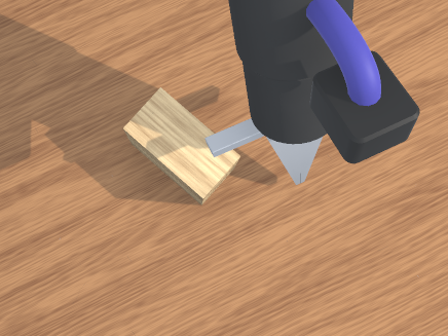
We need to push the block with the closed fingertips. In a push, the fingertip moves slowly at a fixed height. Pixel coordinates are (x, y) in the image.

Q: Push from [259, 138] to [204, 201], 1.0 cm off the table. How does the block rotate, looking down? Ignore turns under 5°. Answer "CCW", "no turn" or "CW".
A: CW
